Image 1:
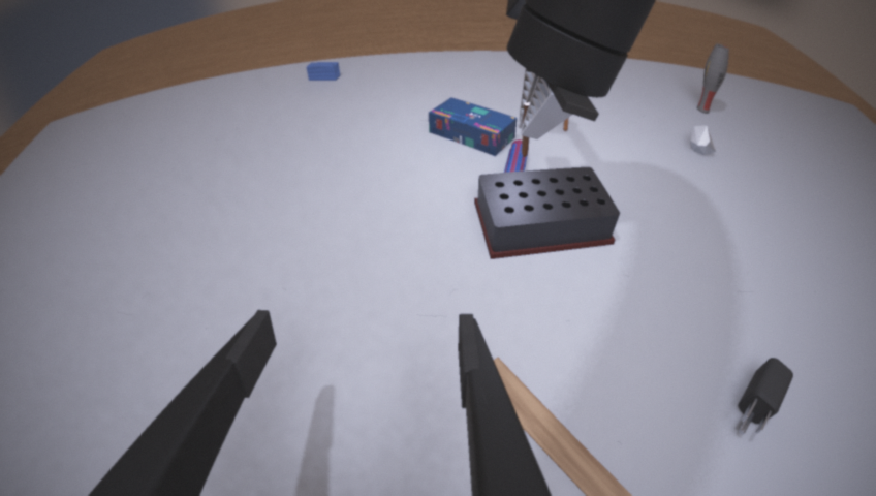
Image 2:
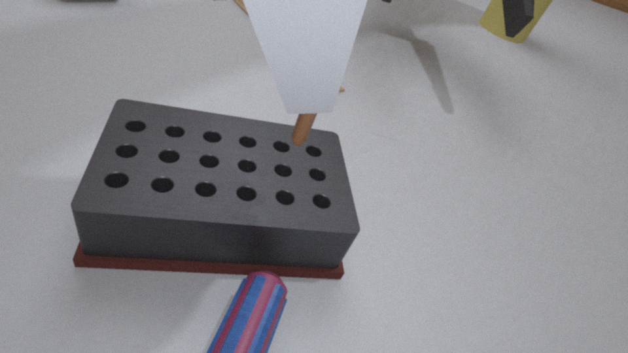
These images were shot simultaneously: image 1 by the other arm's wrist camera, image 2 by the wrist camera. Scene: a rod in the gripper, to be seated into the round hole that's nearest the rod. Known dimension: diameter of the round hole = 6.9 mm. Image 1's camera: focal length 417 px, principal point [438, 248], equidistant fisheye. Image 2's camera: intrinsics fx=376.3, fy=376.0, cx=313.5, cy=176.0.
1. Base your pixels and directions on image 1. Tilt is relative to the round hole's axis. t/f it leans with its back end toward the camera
false
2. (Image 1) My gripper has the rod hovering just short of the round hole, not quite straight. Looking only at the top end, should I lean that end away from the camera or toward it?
Toward the camera.
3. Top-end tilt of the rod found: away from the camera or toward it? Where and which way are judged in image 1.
The top end is tilted 4° away from the camera.
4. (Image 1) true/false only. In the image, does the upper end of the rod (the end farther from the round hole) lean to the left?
true
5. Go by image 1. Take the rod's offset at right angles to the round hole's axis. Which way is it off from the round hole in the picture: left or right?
Right
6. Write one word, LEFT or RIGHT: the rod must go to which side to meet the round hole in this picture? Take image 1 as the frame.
LEFT
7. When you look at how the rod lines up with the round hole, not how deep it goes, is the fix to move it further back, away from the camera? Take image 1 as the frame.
Yes
